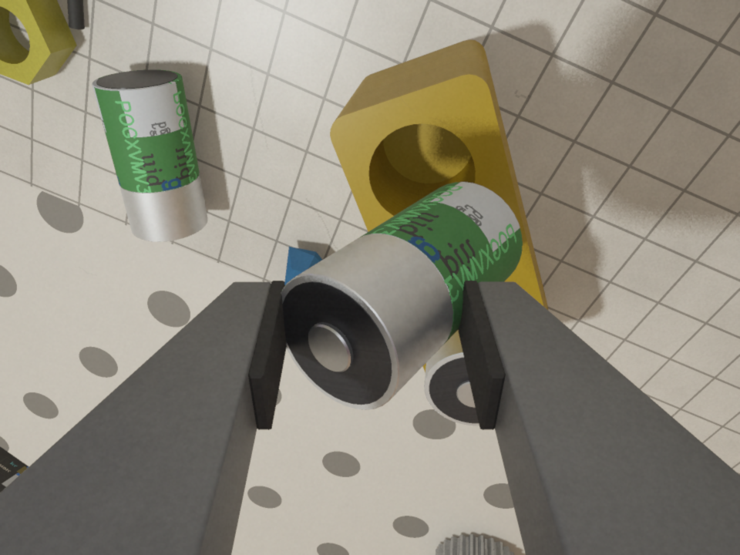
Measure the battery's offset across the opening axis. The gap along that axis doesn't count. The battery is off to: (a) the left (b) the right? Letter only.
b
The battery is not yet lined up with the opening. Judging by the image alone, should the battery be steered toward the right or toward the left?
Toward the left
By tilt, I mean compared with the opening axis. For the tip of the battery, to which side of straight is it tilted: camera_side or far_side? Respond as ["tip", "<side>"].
["tip", "far_side"]
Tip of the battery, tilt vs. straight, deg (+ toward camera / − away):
-2°
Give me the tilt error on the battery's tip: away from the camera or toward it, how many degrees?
Away from the camera, 2°
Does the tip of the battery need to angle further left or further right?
Further left
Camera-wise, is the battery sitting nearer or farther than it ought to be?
farther
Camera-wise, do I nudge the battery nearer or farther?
nearer
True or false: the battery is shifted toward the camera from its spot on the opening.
False
